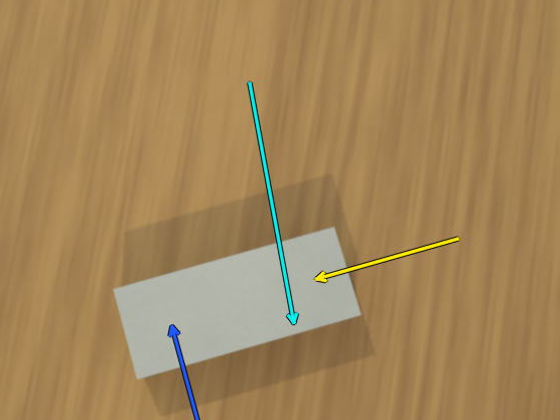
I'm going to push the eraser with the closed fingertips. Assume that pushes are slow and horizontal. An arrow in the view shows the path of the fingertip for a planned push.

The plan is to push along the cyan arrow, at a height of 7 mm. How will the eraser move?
It slides, and turns clockwise by about 45° (seen from above).
